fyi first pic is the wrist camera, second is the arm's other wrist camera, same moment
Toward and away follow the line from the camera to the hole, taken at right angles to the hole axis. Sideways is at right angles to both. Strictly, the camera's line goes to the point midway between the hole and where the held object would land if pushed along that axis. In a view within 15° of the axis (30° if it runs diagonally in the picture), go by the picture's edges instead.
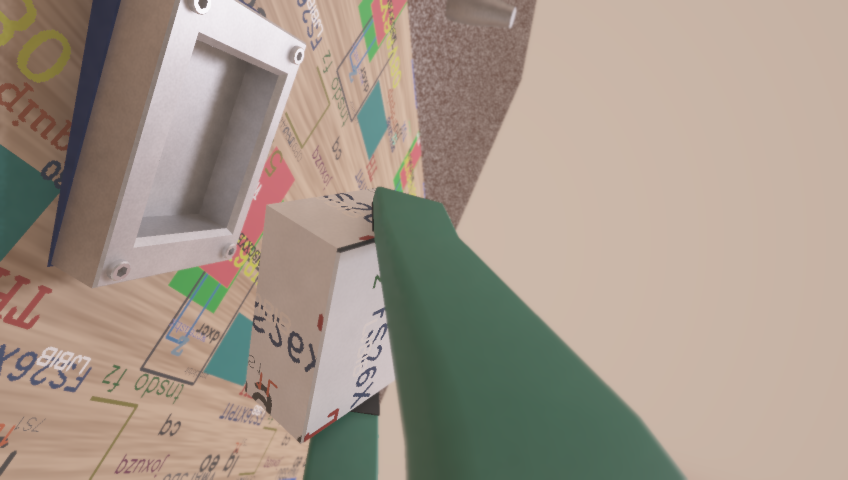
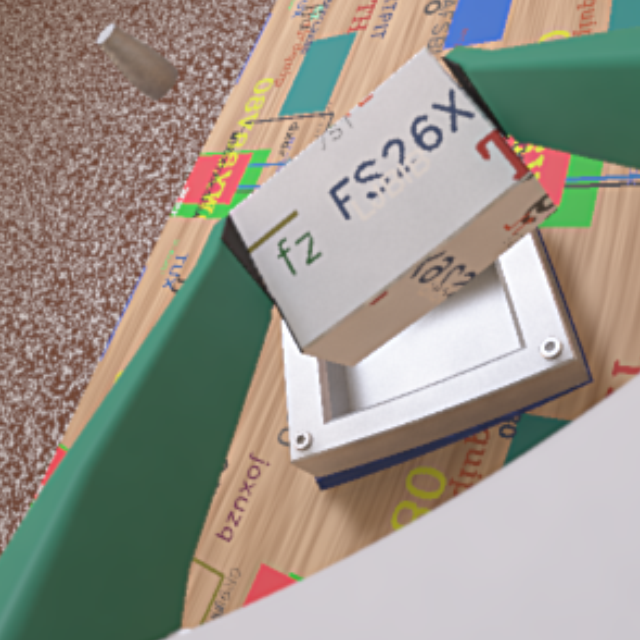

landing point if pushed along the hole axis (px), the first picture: (180, 216)
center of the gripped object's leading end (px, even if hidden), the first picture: (310, 285)
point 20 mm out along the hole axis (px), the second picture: (378, 295)
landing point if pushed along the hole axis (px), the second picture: (484, 317)
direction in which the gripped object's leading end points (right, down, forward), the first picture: [-0.78, -0.42, 0.47]

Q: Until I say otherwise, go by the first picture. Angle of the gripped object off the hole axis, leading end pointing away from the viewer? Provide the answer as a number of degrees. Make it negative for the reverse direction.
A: 16.8
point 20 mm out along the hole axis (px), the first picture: (269, 176)
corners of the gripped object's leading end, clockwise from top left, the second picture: (287, 241), (461, 98), (554, 210), (355, 363)
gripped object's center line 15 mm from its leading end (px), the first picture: (345, 310)
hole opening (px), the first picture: (218, 151)

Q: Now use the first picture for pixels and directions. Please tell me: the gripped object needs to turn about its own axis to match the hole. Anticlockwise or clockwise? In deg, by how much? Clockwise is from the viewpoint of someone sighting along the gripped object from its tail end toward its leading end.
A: 14.2 degrees clockwise

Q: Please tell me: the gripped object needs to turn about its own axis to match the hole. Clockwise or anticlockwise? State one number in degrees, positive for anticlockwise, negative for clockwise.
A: -14.2
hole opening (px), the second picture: (409, 325)
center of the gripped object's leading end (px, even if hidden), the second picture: (412, 228)

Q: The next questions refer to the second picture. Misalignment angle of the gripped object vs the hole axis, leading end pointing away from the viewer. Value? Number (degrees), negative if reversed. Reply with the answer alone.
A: 15.3

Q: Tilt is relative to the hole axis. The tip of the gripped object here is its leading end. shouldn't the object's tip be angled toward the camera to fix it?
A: yes
